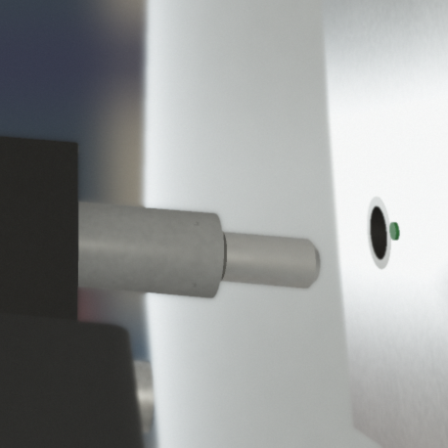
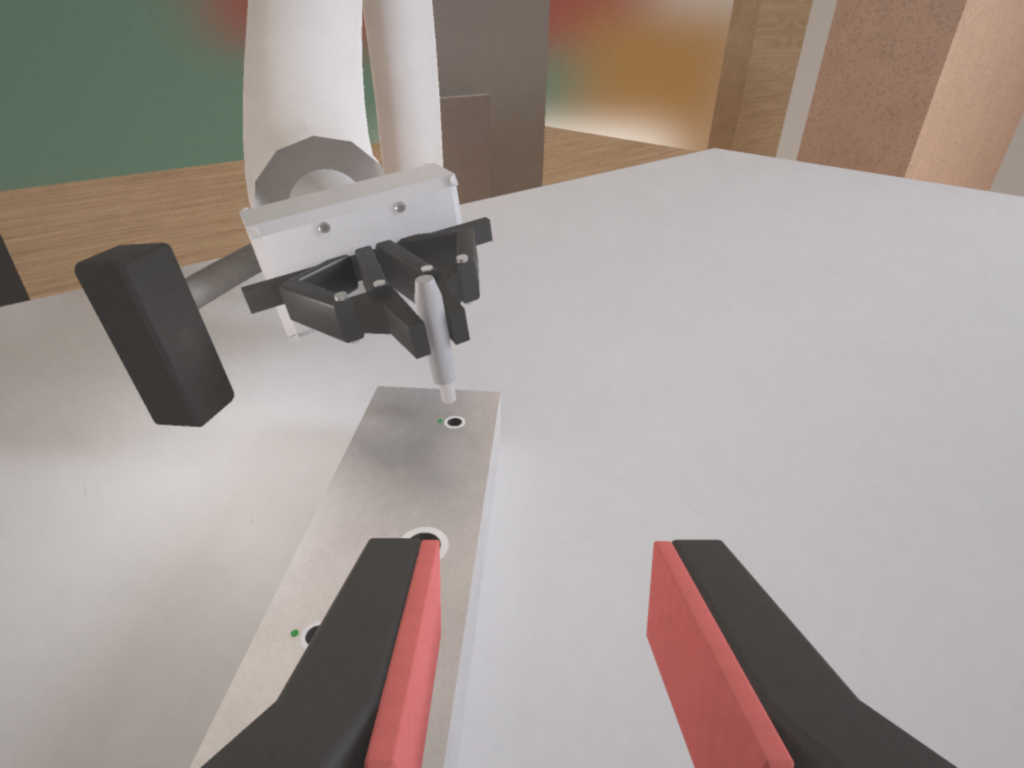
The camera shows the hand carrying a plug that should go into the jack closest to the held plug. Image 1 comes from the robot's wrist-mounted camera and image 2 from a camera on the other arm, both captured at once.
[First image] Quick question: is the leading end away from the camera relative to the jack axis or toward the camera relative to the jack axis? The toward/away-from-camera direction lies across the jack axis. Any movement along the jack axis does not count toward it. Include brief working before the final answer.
The first image: leading end at (314, 264), jack at (378, 232)
The second image: leading end at (449, 400), jack at (454, 422)
Let g be the gap along the axis, d the offset away from the first image's camera, and s the offset downward in the first image
s ≈ 3.5 mm
In the first image it looks 6.6 mm out along the axis: 0.96 g + 0.29 d - 0.01 s = 6.6
In the second image it looks -1.6 mm across the axis (right is positive): 0.98 d + 0.19 s = -1.6
Solving: g = 7.6 mm, d = -2.3 mm
Answer: toward
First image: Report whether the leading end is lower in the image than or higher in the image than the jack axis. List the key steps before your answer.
Leading end at (314, 264), jack at (378, 232)
Gap along the axis ≈ 7.6 mm
Pushed straight in, it lands at (388, 264)
Its miss has a component of 32.1 px down in the image
Scale that way ≈ 9.28 px/mm
Offset = 32.1 / 9.28 = 3.5 mm
Answer: lower
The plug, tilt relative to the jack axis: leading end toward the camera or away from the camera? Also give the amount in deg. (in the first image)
away, 6°
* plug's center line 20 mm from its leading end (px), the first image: (130, 248)
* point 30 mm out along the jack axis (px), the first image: (107, 232)
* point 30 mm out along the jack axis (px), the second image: (451, 355)
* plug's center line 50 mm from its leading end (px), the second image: (425, 285)
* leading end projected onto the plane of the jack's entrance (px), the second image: (450, 416)
